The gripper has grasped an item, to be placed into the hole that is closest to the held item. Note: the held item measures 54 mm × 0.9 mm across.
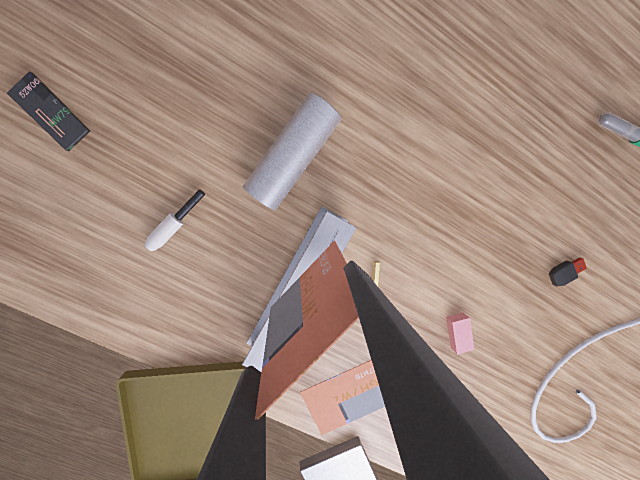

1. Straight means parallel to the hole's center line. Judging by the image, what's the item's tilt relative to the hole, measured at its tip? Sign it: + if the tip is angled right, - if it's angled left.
2°

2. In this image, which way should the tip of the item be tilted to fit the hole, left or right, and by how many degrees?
Left, 2 degrees

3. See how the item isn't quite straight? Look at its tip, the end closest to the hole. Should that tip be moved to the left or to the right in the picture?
Left

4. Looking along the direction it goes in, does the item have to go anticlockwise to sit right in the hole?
Yes

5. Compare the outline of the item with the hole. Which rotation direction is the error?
Clockwise

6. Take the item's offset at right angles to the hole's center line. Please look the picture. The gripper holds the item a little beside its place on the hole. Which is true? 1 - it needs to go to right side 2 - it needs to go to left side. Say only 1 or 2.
1

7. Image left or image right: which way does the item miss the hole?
Image left

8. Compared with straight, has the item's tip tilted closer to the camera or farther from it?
Closer to the camera.

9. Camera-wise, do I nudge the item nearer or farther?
farther

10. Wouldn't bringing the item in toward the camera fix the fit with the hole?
No
